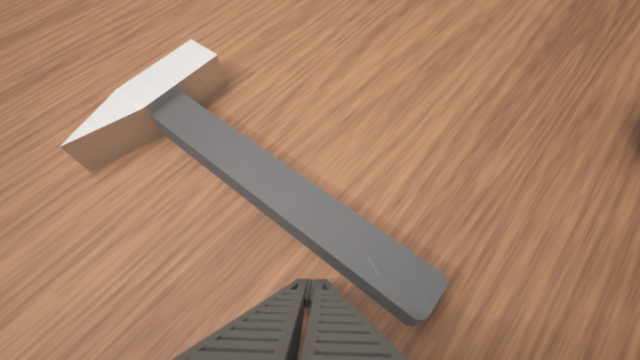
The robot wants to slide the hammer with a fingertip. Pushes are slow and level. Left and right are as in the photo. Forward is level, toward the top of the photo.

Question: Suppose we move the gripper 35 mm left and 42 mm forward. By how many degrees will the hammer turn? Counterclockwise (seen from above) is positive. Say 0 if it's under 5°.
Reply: 0

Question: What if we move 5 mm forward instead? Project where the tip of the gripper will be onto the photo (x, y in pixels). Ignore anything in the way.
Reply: (312, 271)
